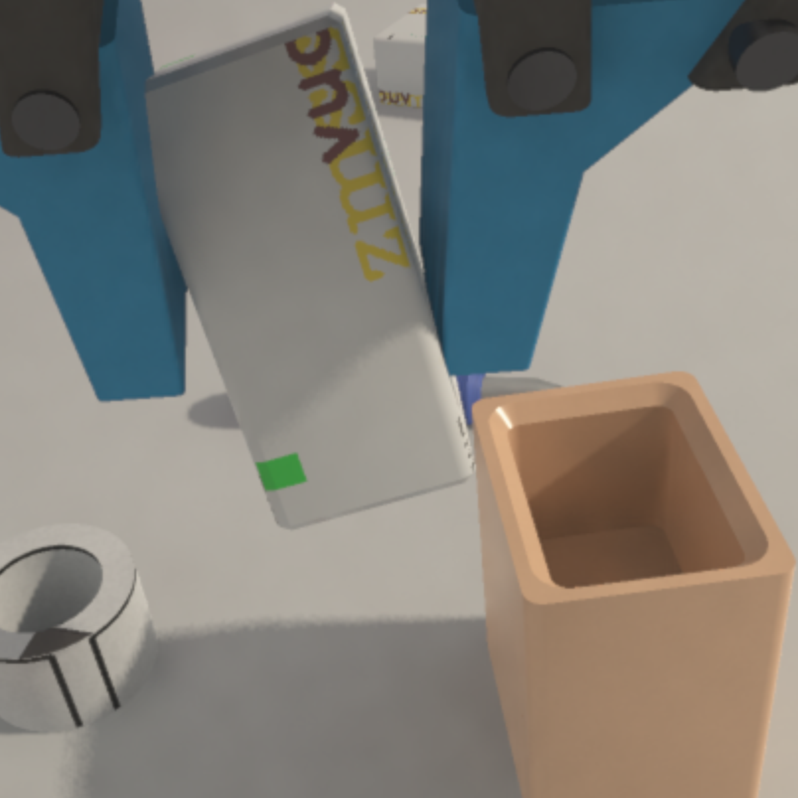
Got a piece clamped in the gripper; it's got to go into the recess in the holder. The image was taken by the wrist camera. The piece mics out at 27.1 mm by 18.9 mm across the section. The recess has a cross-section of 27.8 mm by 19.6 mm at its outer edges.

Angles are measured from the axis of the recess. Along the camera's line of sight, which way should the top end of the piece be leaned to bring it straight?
Toward the camera
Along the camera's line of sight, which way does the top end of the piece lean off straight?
Away from the camera
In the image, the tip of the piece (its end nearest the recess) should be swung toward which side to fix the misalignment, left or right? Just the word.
left
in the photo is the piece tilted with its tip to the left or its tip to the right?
right
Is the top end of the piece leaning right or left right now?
Left
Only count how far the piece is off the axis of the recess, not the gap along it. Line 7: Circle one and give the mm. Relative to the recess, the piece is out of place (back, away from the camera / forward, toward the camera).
Forward, toward the camera, 9.0 mm
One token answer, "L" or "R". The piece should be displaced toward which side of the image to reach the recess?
R
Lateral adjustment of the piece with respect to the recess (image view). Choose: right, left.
Right
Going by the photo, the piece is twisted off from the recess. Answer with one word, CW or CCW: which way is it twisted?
CW
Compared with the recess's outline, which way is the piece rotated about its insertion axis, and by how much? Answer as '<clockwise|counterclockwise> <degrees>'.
clockwise 2
